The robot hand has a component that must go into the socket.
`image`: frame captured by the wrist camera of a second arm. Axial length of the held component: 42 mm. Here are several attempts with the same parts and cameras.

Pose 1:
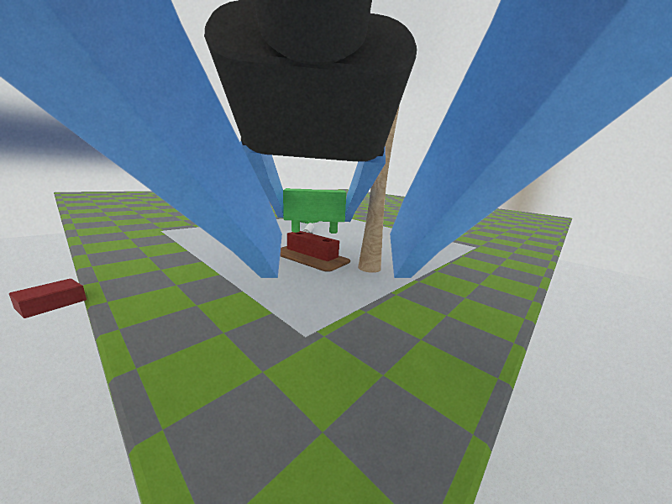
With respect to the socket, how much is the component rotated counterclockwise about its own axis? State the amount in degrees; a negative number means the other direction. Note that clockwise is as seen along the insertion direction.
37.7
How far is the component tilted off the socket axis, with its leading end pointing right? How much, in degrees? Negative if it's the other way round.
1.5
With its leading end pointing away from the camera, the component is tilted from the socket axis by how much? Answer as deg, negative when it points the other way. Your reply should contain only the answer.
1.7
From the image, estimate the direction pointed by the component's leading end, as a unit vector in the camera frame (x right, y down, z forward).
[-0.04, 0.94, 0.33]

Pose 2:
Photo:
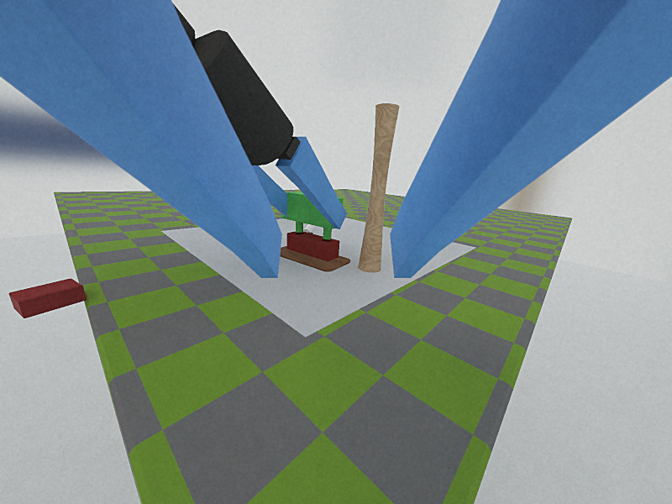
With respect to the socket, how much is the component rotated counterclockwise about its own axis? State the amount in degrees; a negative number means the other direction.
0.0
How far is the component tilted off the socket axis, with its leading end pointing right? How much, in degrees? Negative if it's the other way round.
0.0
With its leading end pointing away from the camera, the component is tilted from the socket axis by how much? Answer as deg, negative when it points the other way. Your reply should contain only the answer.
0.0
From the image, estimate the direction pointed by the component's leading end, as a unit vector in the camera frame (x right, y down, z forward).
[-0.06, 0.95, 0.30]

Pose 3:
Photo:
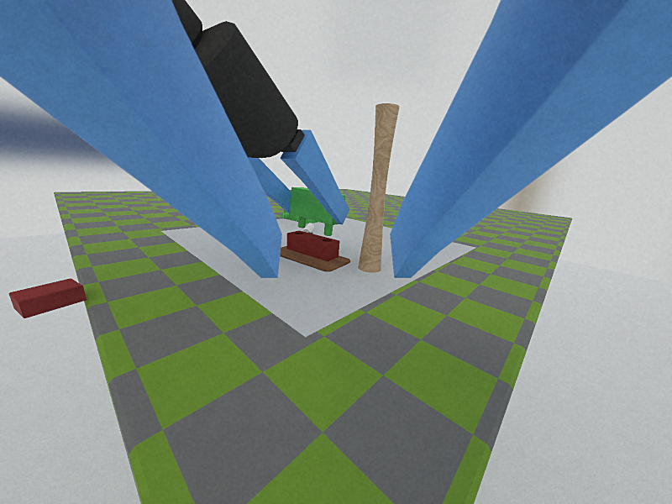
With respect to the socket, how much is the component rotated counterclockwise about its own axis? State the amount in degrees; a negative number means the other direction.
-3.4
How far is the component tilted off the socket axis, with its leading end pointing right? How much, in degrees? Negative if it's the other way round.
-2.2
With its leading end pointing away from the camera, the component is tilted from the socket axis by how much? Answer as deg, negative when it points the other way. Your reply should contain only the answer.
0.1
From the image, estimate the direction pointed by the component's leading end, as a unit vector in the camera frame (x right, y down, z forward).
[-0.10, 0.95, 0.30]

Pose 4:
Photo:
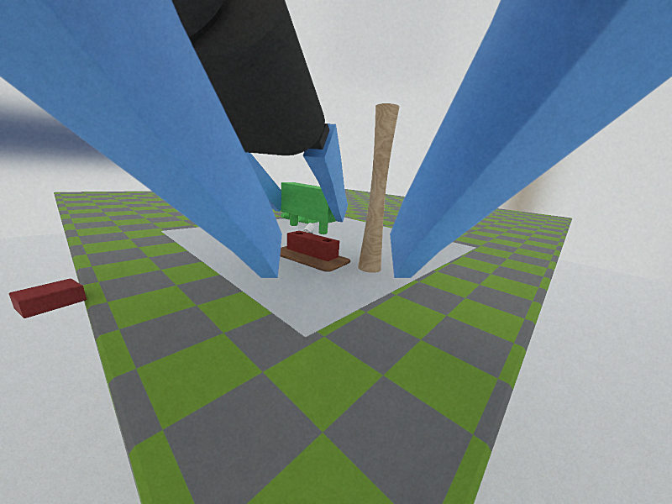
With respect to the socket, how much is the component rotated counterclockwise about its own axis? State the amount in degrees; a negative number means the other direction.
0.0
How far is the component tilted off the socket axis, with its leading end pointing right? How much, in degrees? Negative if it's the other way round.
-0.9
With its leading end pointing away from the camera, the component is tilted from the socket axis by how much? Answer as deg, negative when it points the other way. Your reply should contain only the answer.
2.2
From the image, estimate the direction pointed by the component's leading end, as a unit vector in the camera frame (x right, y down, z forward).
[-0.08, 0.94, 0.34]

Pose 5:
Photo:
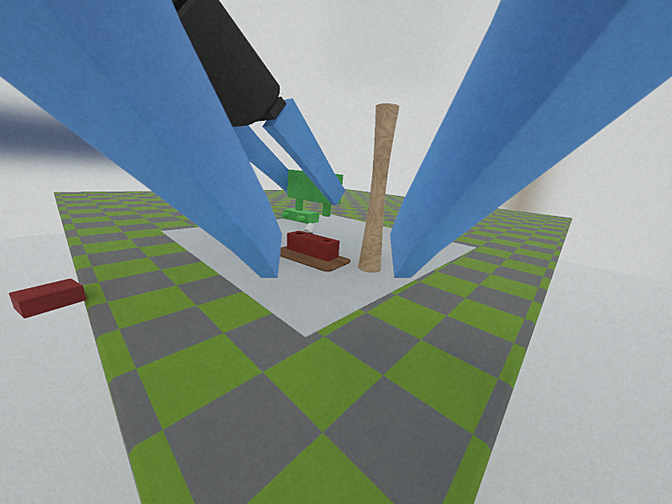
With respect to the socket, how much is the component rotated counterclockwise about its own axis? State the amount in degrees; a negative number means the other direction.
-0.8
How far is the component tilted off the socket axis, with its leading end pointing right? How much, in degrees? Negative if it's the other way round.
-1.7
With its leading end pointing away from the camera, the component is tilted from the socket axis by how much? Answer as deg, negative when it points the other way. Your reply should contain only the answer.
-0.9
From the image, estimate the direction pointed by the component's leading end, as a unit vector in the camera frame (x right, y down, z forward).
[-0.09, 0.95, 0.29]
